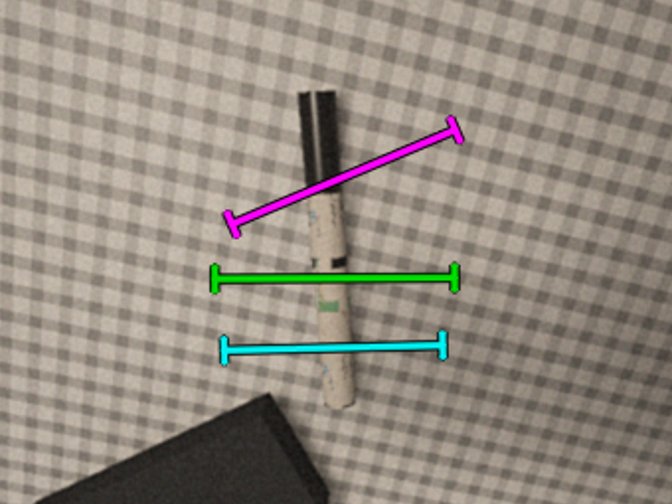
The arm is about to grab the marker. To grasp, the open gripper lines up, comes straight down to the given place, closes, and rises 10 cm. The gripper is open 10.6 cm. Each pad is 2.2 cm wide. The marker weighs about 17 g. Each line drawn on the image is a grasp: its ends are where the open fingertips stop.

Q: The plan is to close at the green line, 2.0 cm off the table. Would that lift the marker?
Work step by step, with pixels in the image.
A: Open fingertips: (214, 278) and (454, 277)
Way in: clear.
Between the pads: nothing. They close 0.4 cm short of it.
Answer: No.
